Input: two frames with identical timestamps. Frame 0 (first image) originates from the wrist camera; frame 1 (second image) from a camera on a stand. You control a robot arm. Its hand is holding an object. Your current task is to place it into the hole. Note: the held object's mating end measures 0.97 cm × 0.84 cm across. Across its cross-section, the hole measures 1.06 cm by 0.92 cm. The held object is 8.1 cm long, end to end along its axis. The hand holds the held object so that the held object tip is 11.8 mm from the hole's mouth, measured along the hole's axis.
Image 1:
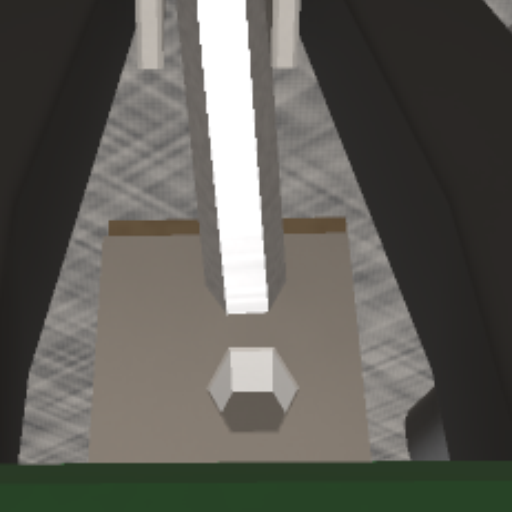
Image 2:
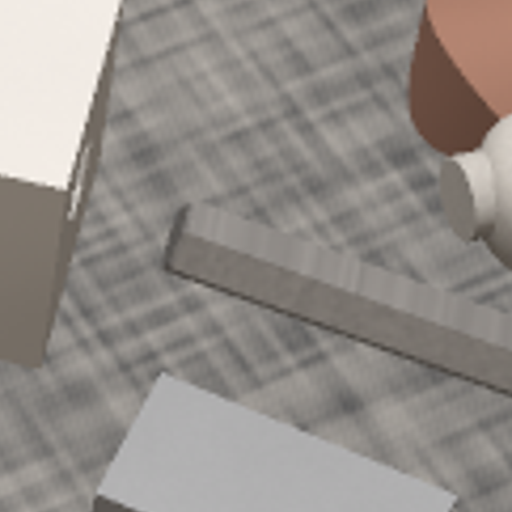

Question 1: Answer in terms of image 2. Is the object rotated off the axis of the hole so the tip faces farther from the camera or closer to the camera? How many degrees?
closer, 12°

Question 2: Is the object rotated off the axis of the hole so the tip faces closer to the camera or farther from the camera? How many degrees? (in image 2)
closer, 12°

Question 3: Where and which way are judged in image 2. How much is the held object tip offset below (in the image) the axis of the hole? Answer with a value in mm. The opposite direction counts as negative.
4

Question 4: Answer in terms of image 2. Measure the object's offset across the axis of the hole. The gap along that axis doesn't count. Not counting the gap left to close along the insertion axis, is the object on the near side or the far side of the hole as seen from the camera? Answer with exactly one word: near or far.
far

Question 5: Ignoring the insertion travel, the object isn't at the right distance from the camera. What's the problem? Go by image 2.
It's too far from the camera.

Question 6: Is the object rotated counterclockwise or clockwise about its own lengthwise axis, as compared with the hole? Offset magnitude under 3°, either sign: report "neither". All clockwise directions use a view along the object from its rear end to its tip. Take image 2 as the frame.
neither
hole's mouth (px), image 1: [252, 389]
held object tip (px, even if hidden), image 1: [246, 286]
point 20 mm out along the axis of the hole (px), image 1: [250, 307]
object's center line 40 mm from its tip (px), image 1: [222, 13]
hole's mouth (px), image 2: [80, 178]
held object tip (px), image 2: [175, 234]
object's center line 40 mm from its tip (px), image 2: [495, 350]
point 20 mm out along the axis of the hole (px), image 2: [251, 217]
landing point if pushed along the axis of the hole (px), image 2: [76, 211]
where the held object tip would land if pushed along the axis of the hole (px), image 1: [247, 333]

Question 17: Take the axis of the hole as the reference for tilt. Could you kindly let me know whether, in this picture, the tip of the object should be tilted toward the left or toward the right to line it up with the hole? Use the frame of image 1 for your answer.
The tip should be tilted toward the left.

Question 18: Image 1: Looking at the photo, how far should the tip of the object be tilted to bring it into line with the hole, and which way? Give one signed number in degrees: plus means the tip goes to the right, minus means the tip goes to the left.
-2°
